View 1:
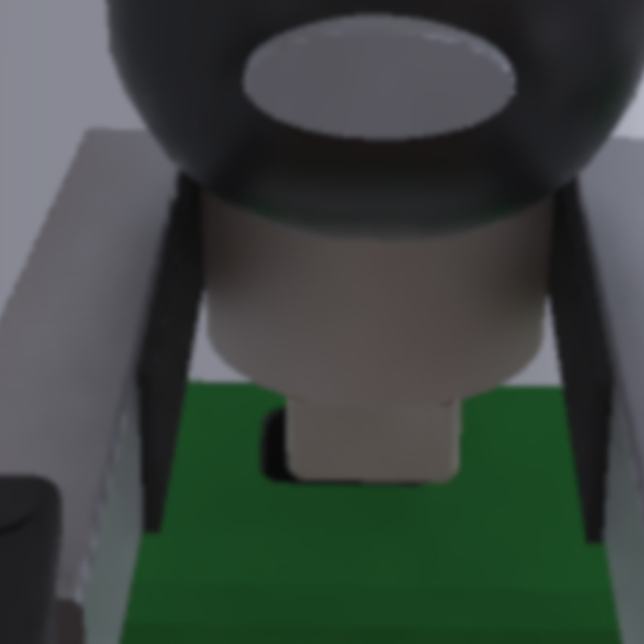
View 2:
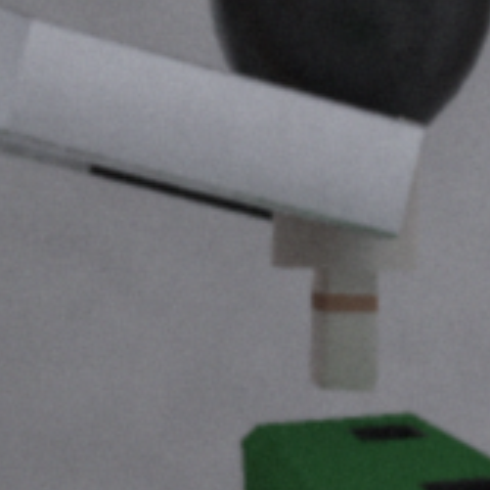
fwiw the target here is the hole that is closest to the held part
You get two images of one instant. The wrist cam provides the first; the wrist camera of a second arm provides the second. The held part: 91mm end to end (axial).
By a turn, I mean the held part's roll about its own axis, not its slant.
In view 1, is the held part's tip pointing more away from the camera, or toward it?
away
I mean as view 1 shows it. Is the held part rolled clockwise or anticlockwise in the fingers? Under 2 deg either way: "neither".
neither
